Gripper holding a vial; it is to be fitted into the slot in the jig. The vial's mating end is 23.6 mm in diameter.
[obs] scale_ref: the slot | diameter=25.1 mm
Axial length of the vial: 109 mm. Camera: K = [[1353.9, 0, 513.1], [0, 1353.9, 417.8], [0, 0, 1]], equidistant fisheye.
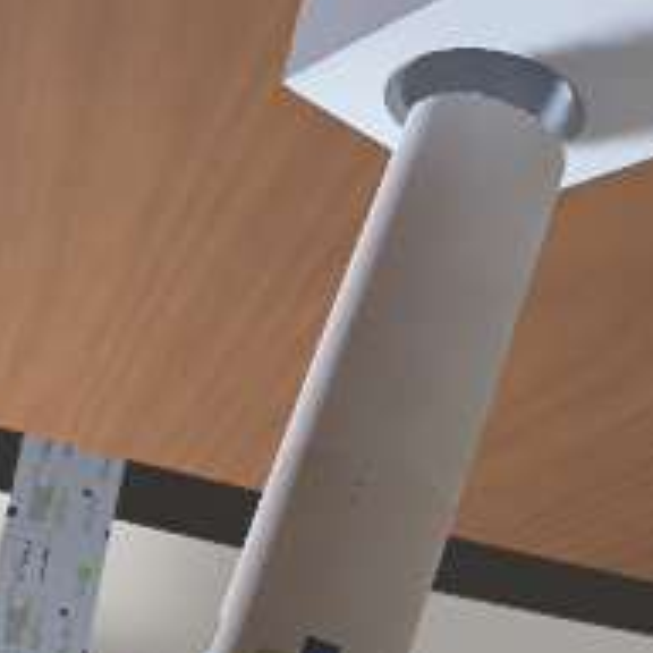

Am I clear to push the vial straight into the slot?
Not yet. Tilt the vial's tail end 10° to the right, pivoting on its tip. Shift the vial 1 mm to the left and 1 mm toward the viewer. Then push it straight in.
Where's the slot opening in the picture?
(484, 107)
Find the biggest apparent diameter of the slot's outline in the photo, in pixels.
175 px
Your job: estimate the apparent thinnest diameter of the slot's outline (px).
95 px
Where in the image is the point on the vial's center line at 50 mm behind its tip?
(375, 457)
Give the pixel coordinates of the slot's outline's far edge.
(478, 152)
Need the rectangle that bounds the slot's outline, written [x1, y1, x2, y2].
[397, 56, 571, 153]
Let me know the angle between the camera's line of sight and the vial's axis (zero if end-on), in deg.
59°
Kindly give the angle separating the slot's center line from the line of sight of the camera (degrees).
57°
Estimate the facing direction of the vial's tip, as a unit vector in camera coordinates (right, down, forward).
[0.28, -0.90, 0.34]
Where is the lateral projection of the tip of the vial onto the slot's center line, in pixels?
(480, 131)
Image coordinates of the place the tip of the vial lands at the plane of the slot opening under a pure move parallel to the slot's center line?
(491, 114)
